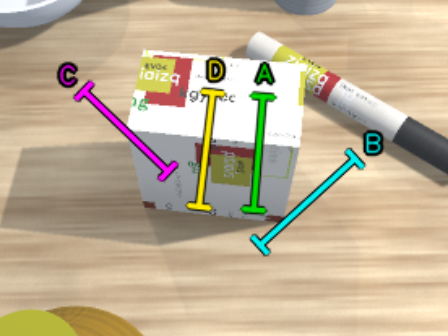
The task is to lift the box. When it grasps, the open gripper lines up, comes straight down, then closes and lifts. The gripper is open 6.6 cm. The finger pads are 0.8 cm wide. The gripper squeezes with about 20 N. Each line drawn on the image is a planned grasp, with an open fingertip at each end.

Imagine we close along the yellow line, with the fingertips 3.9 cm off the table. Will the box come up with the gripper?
Yes
